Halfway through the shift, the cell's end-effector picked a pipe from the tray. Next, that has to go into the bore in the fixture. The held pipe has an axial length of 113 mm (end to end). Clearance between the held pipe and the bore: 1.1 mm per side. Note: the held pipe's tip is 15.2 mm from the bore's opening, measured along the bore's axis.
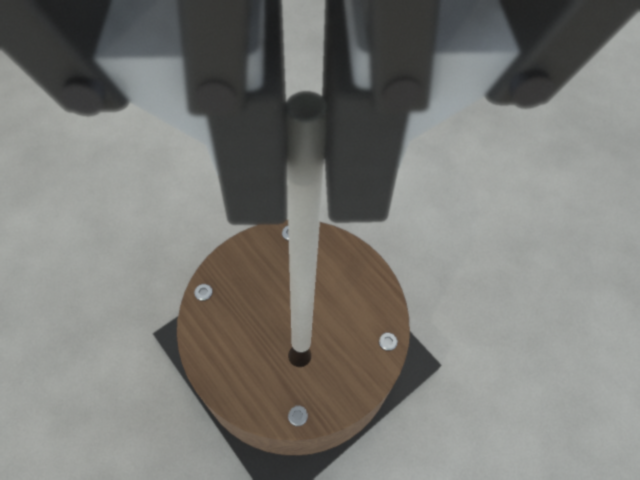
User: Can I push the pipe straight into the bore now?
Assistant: Yes. It's lined up and straight, so slide it straight in.
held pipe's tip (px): (301, 342)
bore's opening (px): (299, 355)
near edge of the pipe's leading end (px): (301, 351)
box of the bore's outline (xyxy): [288, 344, 311, 367]
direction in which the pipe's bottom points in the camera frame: [-0.02, 0.48, 0.88]
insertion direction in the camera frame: [-0.01, 0.48, 0.88]
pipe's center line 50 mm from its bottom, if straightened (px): (300, 280)
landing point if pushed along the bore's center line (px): (301, 355)
